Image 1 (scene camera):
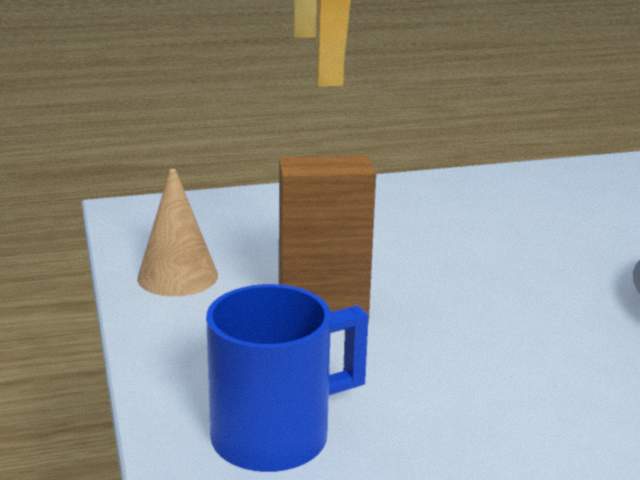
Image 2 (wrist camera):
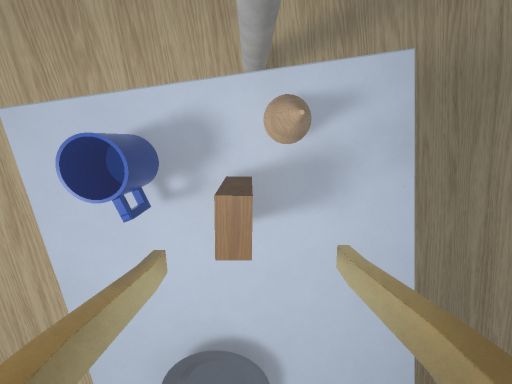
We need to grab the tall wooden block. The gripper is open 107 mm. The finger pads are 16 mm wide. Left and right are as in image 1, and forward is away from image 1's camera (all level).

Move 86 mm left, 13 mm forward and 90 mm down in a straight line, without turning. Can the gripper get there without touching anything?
Yes
